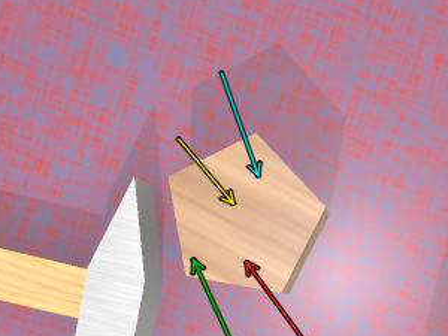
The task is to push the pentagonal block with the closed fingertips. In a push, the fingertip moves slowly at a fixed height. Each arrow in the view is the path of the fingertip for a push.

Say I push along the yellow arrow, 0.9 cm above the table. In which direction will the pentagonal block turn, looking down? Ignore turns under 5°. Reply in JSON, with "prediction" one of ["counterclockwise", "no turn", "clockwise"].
{"prediction": "no turn"}
